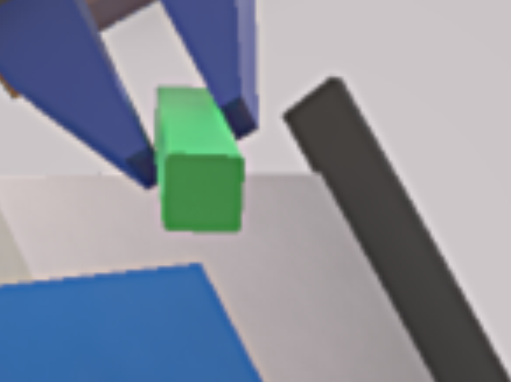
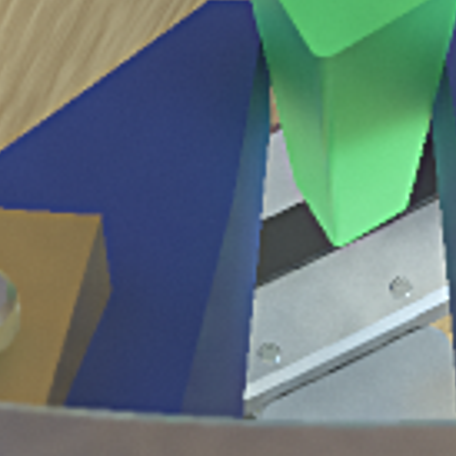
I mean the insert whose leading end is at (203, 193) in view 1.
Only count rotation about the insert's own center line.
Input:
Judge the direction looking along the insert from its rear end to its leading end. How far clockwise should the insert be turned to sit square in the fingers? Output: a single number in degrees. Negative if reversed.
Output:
32
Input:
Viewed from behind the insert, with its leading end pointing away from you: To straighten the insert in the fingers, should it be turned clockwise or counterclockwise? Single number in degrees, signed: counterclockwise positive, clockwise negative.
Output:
-32
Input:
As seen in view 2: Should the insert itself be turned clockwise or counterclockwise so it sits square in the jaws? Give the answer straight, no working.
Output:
Clockwise
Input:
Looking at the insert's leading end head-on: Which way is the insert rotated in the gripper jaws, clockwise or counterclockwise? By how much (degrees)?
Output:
Clockwise, 32°
